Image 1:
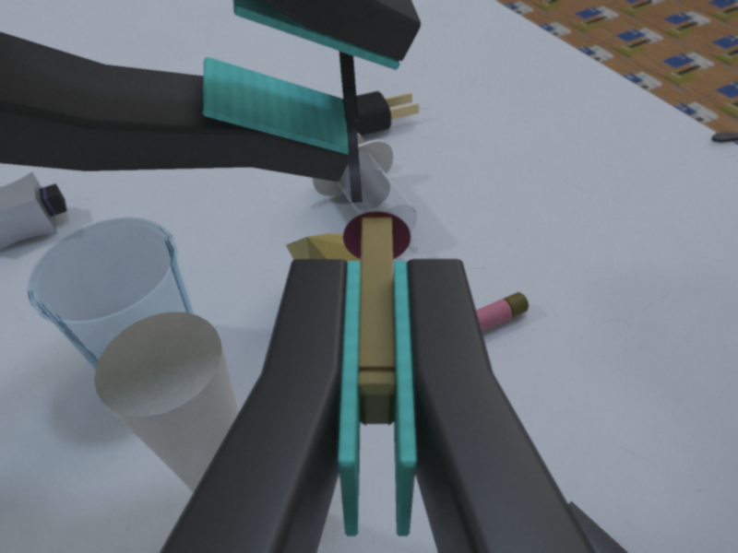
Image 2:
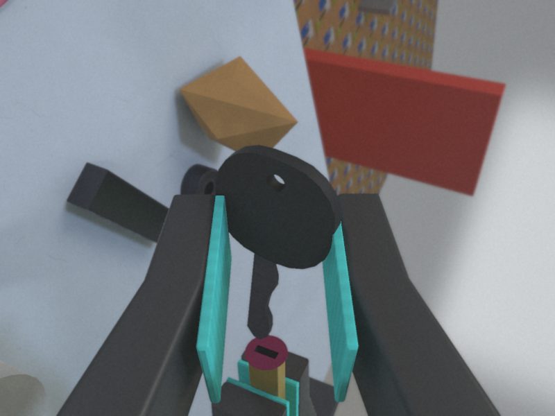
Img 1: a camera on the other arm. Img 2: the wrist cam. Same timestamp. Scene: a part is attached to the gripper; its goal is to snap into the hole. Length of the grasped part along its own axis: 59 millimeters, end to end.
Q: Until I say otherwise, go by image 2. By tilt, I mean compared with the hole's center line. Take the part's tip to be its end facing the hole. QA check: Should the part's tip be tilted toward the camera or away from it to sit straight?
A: The tip should be tilted 8° toward the camera.
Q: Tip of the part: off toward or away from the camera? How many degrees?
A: Away, 8°
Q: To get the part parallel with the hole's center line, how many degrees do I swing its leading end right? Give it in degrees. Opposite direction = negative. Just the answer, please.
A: 6
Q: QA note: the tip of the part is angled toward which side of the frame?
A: Left
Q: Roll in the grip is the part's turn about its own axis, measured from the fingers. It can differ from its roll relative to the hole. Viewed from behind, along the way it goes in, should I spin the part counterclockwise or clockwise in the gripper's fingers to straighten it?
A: counterclockwise
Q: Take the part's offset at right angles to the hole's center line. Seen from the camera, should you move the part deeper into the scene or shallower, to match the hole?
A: Deeper
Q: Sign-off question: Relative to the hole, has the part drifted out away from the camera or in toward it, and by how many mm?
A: In toward the camera, 3.5 mm
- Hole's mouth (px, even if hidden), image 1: [376, 237]
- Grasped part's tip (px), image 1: [356, 199]
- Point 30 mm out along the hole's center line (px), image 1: [376, 147]
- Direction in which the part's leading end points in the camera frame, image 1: [0.06, 0.81, -0.59]
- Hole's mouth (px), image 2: [266, 351]
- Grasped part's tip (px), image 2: [258, 335]
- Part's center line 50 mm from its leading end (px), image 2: [277, 193]
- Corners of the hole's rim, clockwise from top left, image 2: [257, 344], [279, 352], [275, 359], [253, 351]
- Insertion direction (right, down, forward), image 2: [0.01, 0.83, 0.56]
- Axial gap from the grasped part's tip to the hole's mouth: 11.5 mm
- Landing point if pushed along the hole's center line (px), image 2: [260, 362]
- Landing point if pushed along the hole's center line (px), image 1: [355, 237]
